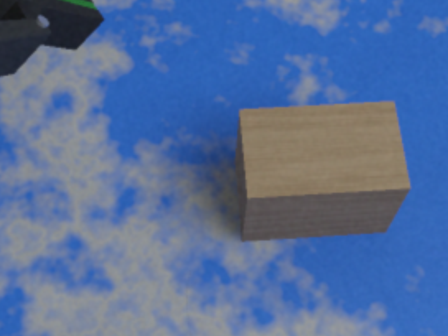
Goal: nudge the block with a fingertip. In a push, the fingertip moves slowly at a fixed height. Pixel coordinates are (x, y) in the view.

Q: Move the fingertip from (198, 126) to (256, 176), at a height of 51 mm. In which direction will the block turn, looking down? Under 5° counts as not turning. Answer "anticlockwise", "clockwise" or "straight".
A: anticlockwise
